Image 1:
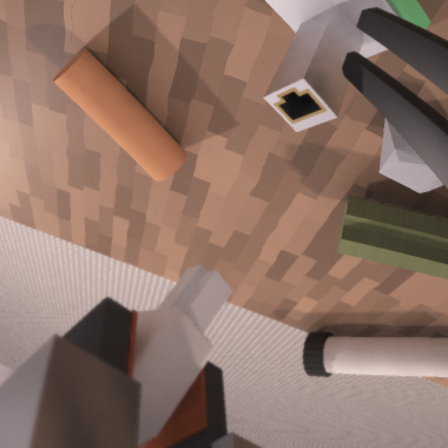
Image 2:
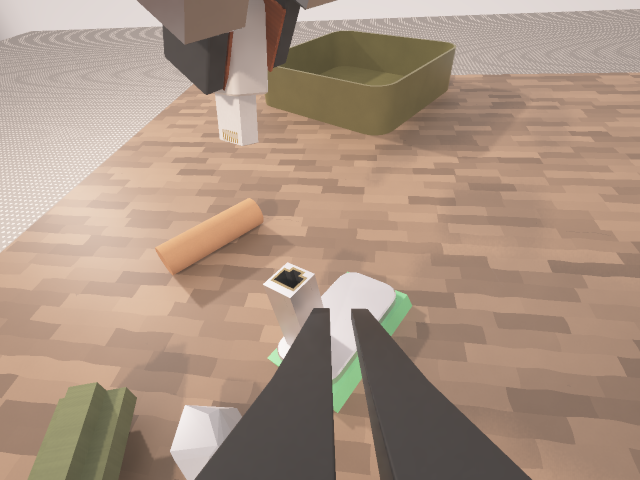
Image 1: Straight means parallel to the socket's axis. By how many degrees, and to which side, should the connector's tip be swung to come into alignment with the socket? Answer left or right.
9 degrees, left
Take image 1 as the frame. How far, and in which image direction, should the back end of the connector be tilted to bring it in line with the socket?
9° to the right
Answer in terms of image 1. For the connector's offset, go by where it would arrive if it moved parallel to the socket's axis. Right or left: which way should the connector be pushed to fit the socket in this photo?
It should be pushed to the right.
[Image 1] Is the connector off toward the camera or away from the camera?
away from the camera
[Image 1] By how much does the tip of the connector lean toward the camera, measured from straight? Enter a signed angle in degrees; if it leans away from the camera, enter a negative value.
-12°
